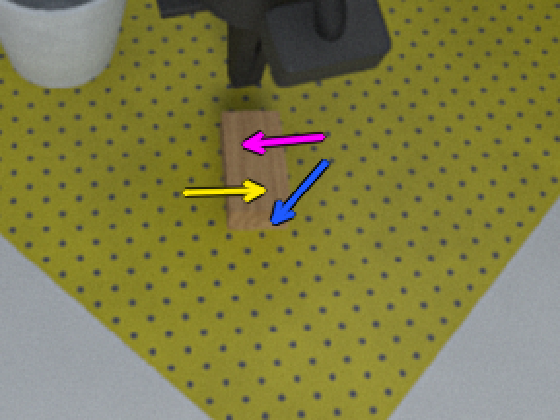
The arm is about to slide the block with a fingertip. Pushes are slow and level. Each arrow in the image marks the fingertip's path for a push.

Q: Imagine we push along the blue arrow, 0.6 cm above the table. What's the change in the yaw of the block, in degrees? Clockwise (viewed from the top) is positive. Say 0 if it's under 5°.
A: 23
